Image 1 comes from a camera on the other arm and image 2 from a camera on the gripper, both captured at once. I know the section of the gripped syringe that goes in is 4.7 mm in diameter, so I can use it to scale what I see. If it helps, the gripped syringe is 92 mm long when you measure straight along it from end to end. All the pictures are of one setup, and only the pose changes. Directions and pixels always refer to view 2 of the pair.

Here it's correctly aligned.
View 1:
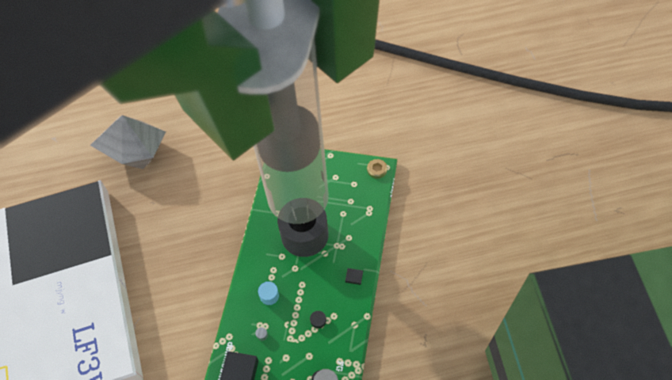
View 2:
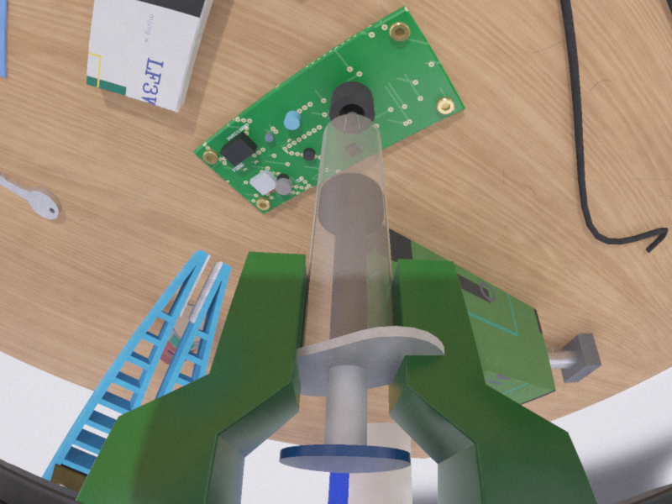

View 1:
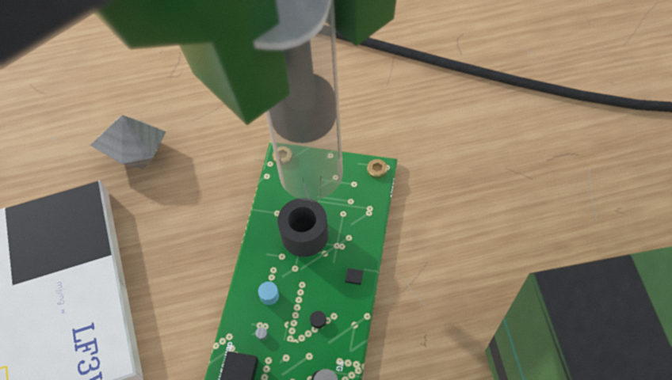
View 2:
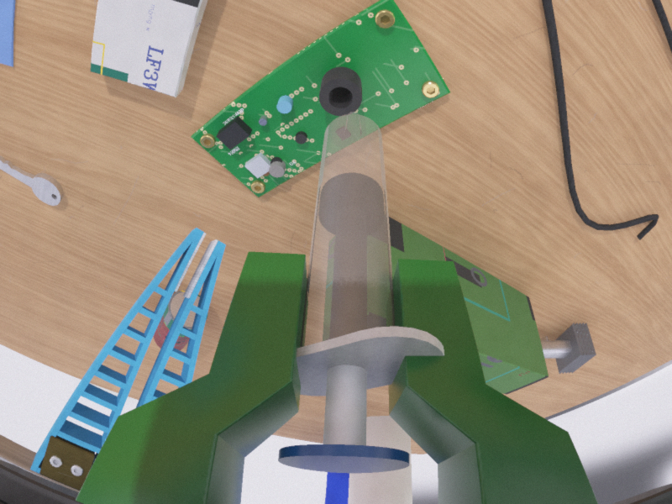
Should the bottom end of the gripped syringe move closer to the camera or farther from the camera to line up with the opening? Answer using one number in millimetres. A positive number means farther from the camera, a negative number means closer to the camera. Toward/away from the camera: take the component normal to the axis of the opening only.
-1.3
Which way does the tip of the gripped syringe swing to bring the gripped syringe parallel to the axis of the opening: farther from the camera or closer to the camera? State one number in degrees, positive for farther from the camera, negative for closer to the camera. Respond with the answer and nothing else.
0
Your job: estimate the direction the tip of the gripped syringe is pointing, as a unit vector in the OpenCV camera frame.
[0.04, -0.77, 0.64]

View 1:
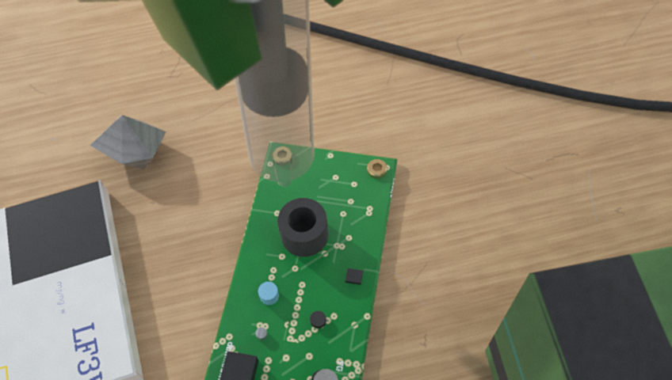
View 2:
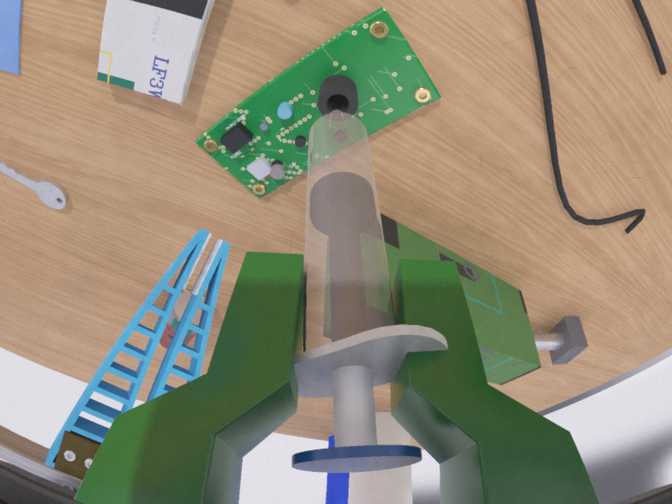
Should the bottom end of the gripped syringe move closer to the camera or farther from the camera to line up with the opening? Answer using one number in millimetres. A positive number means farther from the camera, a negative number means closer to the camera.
4.7
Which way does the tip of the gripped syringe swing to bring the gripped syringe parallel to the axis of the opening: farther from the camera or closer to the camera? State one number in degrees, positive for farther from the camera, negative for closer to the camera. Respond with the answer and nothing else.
0
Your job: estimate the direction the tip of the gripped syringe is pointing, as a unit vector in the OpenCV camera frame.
[-0.03, -0.77, 0.63]

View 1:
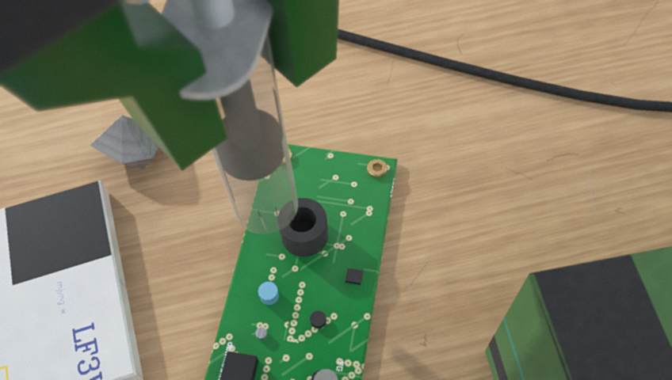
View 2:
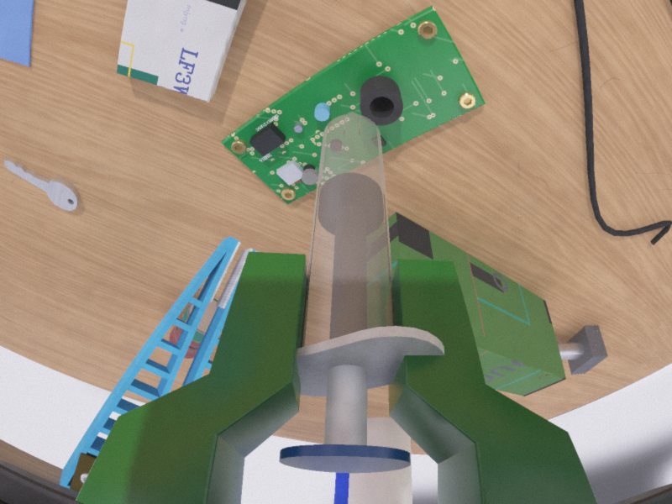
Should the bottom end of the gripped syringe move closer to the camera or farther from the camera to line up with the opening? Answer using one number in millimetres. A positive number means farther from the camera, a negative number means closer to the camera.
1.5
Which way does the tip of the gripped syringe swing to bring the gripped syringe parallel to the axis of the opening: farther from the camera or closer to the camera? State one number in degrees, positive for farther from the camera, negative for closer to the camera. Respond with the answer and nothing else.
0
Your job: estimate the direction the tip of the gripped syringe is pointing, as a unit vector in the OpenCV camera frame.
[0.04, -0.77, 0.64]

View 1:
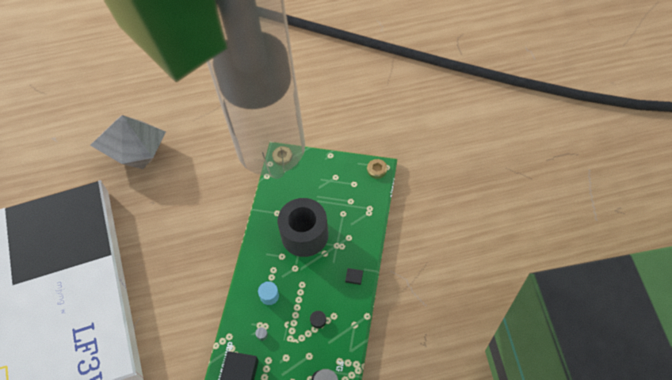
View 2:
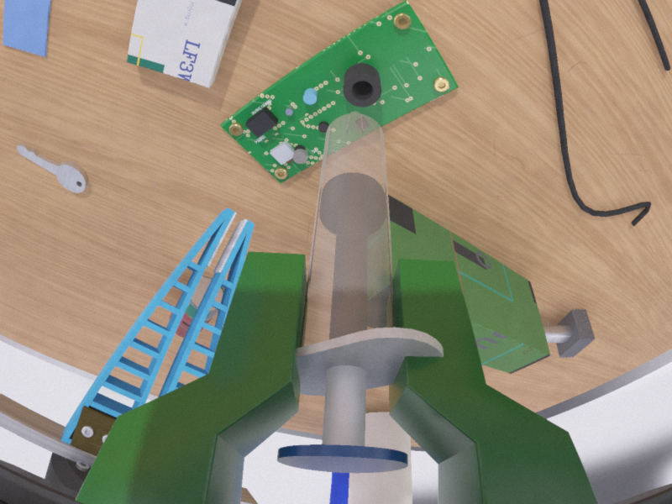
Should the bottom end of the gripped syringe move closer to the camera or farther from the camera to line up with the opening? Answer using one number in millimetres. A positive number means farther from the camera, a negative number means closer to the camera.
3.3
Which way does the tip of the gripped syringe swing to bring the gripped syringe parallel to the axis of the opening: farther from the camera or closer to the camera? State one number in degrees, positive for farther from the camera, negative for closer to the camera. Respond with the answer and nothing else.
0
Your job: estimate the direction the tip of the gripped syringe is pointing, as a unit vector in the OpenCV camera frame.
[0.05, -0.77, 0.64]

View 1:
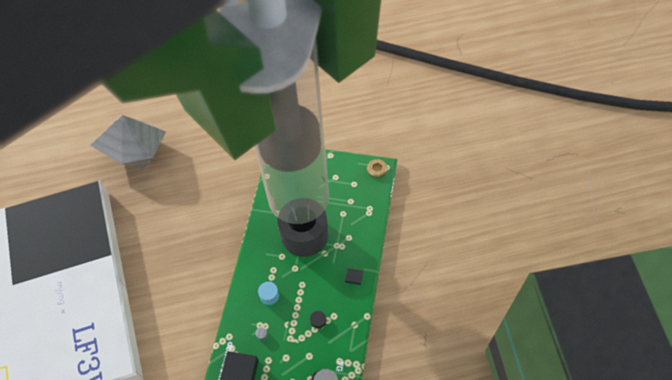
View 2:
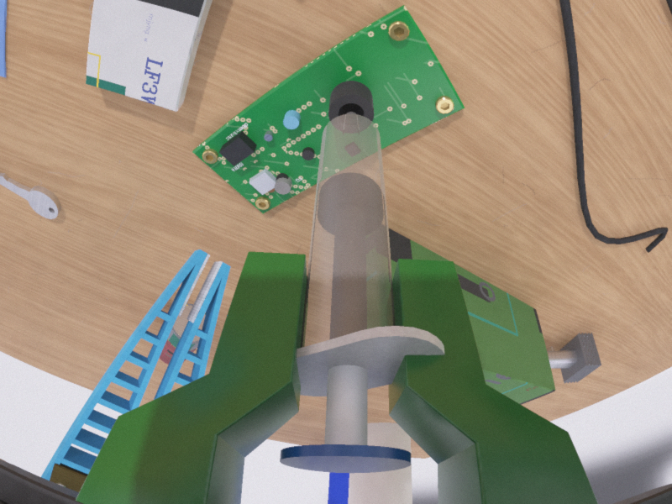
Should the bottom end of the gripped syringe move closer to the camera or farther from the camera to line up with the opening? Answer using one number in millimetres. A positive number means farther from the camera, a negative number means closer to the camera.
-0.2
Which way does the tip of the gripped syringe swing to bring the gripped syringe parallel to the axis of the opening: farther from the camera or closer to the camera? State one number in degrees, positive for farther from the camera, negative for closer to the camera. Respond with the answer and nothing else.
0
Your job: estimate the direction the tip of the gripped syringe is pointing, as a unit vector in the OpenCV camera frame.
[0.03, -0.77, 0.64]
